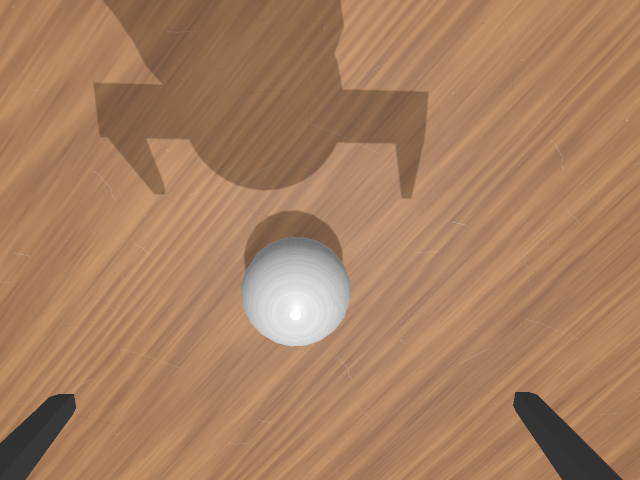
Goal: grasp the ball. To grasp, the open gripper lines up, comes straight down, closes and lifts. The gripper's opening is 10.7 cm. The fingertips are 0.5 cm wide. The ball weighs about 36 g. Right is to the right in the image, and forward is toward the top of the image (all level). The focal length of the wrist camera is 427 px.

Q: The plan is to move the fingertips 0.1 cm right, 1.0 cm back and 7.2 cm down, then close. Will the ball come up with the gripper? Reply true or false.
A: false
